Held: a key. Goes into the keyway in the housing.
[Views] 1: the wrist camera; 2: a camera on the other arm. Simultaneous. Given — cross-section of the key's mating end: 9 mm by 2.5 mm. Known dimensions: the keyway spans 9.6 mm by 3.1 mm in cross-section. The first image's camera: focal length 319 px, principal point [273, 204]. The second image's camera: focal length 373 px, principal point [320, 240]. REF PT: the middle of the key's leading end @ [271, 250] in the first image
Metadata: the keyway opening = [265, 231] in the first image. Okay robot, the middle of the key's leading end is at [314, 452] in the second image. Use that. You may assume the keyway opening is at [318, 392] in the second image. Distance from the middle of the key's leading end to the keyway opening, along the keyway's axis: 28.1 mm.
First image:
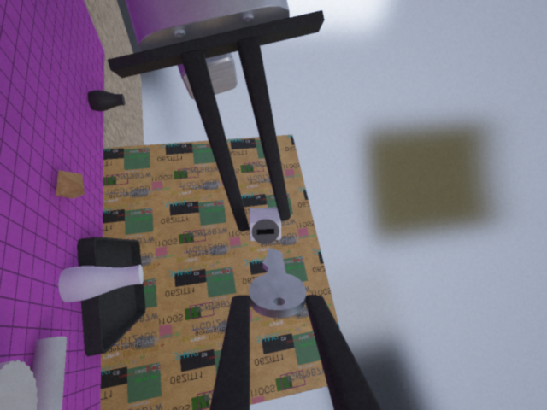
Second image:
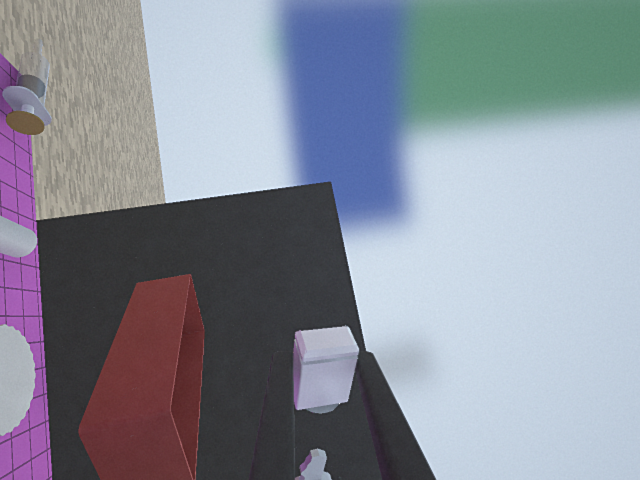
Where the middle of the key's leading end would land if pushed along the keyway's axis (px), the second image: [324, 400]
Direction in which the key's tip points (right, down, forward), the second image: [0.12, -0.83, -0.55]
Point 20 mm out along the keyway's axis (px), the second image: [312, 430]
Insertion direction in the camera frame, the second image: [0.11, -0.87, -0.49]

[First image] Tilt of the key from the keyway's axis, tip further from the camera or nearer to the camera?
Nearer
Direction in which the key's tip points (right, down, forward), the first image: [-0.09, -0.41, 0.91]
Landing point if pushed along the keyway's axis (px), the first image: [267, 225]
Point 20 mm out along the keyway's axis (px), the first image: [267, 249]
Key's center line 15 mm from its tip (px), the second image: [310, 473]

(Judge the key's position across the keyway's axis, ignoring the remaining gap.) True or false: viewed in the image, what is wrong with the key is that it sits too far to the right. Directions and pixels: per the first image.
True

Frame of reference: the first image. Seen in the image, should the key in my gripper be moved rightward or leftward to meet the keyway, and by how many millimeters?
Leftward, 1.3 mm
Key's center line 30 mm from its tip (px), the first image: [277, 295]
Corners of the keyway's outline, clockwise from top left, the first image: [256, 229], [274, 228], [274, 233], [256, 234]

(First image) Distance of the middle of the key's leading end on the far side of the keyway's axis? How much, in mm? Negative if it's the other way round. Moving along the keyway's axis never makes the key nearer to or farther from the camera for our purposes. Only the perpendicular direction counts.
-3.3

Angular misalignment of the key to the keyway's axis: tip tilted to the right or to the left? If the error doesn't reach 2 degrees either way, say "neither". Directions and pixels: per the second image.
neither

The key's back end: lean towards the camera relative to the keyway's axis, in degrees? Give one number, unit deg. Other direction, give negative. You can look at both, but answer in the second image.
-4
